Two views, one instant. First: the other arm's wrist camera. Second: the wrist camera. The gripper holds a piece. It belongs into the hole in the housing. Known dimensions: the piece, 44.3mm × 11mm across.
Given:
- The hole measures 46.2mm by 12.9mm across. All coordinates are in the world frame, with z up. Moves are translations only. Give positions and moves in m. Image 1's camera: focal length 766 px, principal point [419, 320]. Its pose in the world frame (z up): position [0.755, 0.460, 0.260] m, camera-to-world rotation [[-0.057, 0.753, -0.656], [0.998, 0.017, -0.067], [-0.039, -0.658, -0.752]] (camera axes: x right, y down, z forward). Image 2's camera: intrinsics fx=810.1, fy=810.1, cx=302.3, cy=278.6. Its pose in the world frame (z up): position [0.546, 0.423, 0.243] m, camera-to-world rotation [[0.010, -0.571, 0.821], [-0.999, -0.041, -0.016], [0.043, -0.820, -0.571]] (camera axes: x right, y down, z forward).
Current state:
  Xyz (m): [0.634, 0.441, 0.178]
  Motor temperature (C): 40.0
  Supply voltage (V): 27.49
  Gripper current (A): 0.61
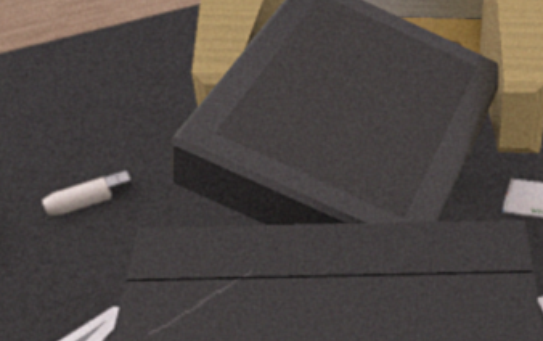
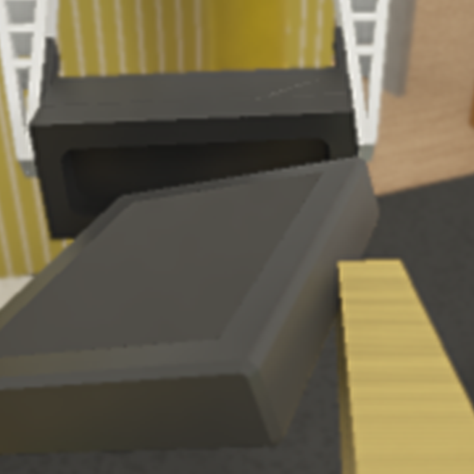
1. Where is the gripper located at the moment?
[0.634, 0.441, 0.178]
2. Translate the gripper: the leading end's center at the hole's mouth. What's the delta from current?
[0.011, 0.009, -0.001]
